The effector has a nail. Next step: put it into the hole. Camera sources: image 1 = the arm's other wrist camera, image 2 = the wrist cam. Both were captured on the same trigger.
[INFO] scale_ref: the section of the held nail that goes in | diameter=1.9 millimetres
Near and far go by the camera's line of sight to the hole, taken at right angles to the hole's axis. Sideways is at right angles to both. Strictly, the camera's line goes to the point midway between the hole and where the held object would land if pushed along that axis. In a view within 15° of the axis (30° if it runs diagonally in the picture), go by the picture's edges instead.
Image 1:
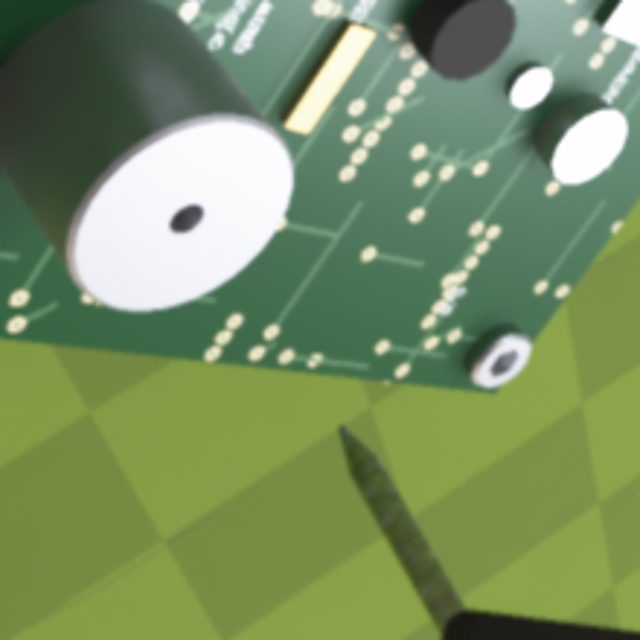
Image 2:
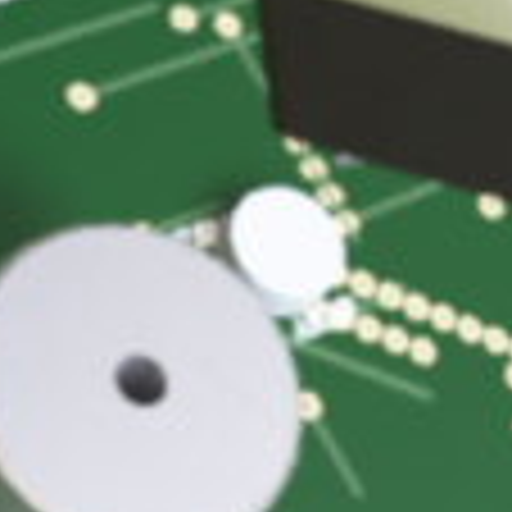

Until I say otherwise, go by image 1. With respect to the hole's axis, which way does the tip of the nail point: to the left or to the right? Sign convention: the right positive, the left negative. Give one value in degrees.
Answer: 5
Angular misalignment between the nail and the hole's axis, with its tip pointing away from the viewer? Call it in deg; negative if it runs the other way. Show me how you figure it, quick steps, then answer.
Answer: Tip at (340, 426)
10 mm back along its center line: (427, 576)
If it were straight, that would be at (435, 556)
The difference has a component of 13.7 px away from the viewer
At about 8.57 px/mm, that's 13.7 / 8.57 = 1.6 mm
Its tail end leans asin(1.6 / 10) = 9° that way, so its tip points toward the viewer
Final answer: -9
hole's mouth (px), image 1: (186, 219)
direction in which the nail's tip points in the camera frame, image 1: [-0.51, -0.71, 0.49]
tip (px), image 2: (338, 163)
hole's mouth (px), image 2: (141, 380)
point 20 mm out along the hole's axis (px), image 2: (338, 172)
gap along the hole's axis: 19.7 mm
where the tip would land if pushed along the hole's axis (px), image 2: (145, 368)
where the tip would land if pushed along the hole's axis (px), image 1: (185, 212)
